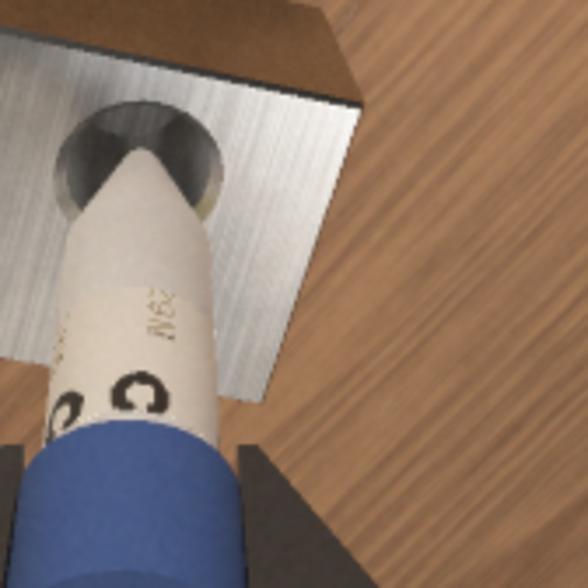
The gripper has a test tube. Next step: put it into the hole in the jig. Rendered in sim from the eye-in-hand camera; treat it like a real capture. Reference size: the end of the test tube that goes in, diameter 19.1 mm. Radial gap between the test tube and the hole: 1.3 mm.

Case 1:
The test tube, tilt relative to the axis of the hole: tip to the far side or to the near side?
Near side

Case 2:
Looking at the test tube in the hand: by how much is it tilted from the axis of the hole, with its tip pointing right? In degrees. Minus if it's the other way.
+4

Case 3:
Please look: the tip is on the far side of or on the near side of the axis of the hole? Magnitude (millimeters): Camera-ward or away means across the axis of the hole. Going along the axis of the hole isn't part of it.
Near side, 4.1 mm

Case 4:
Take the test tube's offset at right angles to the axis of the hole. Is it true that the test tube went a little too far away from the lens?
No

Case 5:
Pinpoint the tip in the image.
(141, 162)

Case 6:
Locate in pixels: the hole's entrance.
(138, 177)

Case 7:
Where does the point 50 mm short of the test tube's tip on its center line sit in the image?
(130, 487)

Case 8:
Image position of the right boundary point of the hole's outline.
(211, 170)

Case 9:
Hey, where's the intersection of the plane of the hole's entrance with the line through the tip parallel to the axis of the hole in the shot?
(140, 152)

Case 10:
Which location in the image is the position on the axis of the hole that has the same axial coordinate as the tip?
(139, 187)

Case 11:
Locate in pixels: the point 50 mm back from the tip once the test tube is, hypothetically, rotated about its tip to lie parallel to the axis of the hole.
(164, 439)
